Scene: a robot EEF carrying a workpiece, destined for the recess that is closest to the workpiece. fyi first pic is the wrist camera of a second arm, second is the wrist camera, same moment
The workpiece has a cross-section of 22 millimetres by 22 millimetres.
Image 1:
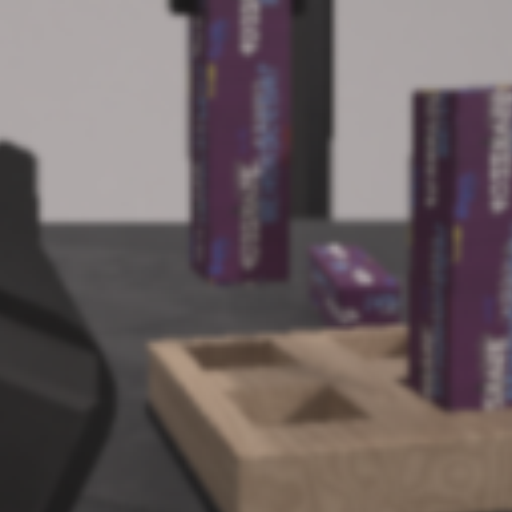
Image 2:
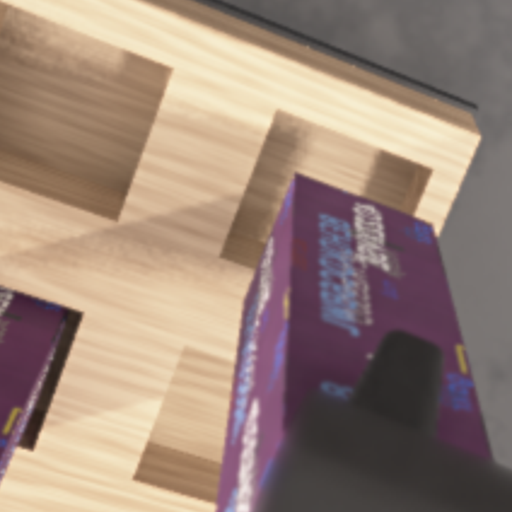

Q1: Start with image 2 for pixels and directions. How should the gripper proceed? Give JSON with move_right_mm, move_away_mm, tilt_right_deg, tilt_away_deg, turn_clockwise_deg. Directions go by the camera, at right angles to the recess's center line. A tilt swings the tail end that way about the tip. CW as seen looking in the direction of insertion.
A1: {"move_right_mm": -1.5, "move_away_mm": -0.9, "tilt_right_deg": 0, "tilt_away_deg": 0, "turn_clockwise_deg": 0}
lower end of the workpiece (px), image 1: (238, 277)
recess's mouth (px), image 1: (239, 354)
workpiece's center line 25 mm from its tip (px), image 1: (237, 186)
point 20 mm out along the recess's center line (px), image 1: (239, 282)
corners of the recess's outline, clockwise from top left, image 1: (179, 344), (271, 339), (304, 364), (203, 371)
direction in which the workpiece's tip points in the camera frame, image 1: [0.02, 0.99, 0.12]
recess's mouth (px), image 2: (326, 213)
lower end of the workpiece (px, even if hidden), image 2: (338, 260)
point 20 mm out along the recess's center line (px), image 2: (327, 252)
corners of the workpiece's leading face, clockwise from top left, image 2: (298, 177), (424, 224), (375, 338), (251, 295)
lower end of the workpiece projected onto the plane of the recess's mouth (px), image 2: (336, 218)
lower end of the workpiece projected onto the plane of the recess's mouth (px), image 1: (238, 352)
